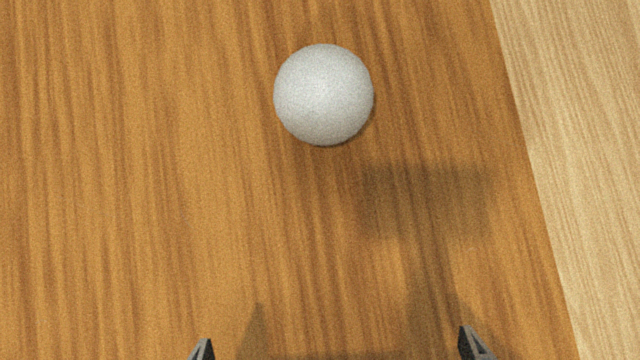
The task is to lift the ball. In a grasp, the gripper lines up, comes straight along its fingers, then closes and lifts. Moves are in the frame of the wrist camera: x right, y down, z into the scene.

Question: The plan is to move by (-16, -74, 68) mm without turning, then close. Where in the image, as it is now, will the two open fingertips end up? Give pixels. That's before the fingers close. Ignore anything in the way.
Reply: (210, 142) and (381, 132)

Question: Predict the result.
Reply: A finger catches its edge, and pushes it aside.
